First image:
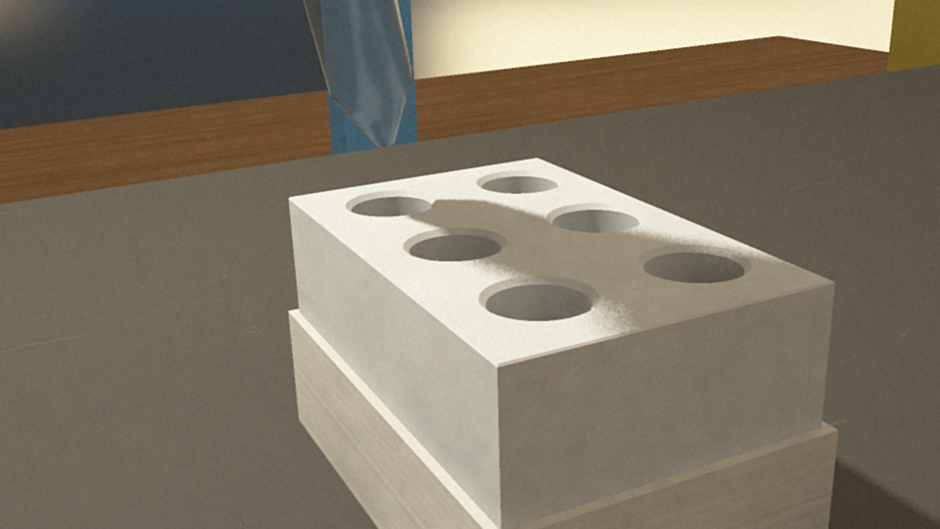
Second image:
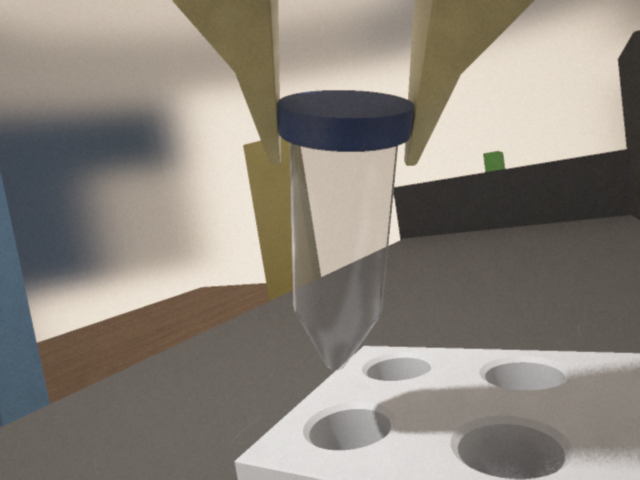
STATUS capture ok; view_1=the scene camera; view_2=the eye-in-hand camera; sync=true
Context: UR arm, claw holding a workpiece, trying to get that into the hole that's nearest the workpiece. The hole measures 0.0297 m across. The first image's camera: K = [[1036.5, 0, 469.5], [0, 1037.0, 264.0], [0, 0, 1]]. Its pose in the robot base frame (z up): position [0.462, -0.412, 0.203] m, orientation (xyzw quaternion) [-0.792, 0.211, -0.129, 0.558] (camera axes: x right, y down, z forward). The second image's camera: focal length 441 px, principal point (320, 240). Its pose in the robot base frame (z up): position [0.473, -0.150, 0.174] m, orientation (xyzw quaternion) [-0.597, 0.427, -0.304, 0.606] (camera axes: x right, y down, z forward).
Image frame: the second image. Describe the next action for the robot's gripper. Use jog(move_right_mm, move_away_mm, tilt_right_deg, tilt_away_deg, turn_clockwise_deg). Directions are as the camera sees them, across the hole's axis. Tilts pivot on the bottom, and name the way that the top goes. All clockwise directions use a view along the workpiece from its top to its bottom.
jog(1.3, 0.0, -8, 25, 0)
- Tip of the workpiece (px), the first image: (384, 140)
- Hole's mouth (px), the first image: (391, 203)
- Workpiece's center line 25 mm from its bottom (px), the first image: (370, 83)
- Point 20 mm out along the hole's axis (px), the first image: (388, 149)
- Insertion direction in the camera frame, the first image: [0.03, 0.94, 0.34]
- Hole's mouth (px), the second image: (348, 423)
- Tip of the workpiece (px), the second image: (335, 362)
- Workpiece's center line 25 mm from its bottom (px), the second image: (337, 306)
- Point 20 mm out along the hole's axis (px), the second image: (340, 370)
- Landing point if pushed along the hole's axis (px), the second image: (345, 424)
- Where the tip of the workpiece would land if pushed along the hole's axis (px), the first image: (388, 202)
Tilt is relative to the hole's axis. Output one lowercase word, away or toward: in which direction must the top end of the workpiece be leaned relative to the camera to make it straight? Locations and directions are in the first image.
away
